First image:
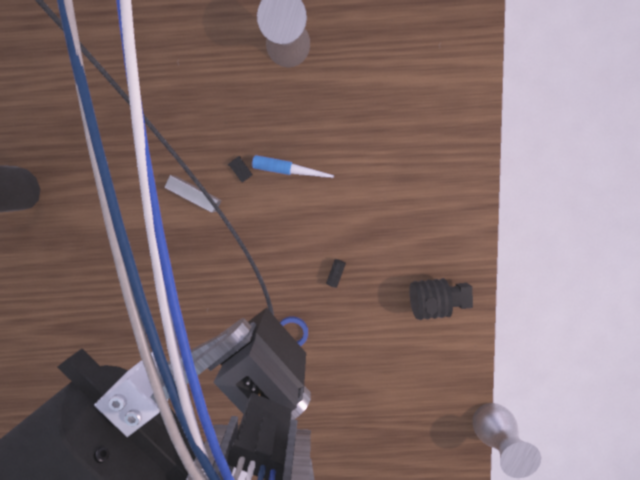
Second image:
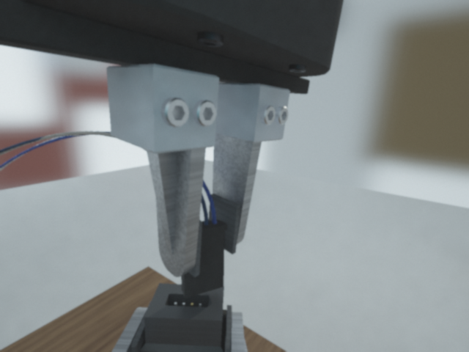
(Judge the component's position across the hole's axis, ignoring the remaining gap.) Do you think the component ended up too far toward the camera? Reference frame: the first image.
No
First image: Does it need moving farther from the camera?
No.
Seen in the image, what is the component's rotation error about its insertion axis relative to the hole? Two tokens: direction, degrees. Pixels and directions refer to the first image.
anticlockwise 26
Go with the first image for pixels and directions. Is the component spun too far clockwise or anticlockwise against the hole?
anticlockwise
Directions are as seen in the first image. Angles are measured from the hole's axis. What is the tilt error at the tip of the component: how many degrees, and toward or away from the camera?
4° away from the camera
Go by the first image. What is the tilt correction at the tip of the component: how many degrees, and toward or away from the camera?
4° toward the camera
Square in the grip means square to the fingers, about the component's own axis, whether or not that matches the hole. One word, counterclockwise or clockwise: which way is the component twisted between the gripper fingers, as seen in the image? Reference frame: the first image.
clockwise
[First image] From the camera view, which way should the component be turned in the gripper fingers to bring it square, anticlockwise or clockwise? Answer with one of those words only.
anticlockwise
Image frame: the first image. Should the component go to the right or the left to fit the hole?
It should go to the left.
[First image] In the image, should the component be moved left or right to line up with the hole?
Left
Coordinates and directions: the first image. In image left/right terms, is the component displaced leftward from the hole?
No
